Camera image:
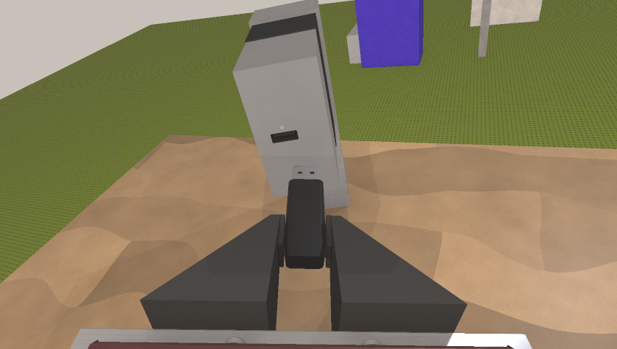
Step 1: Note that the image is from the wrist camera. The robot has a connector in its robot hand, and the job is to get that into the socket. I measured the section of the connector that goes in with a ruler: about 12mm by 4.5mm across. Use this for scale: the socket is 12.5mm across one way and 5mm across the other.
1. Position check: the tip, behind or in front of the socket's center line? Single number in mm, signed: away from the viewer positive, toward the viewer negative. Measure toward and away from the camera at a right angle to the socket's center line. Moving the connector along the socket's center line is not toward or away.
11
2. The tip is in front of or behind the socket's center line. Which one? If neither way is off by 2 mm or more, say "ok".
behind
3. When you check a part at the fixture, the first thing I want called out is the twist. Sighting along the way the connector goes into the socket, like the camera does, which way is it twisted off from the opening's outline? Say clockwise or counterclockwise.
clockwise
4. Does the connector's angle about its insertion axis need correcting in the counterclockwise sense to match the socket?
Yes.
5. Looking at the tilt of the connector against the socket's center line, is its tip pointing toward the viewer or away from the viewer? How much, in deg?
0°
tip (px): (306, 169)
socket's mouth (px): (284, 136)
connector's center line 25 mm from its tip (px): (305, 205)
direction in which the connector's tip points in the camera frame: [0.00, -0.60, 0.80]
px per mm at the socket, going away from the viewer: 1.9
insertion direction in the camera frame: [0.00, -0.60, 0.80]
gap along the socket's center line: 9 mm
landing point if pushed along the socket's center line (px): (306, 157)
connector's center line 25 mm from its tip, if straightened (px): (305, 205)
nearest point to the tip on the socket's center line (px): (283, 147)
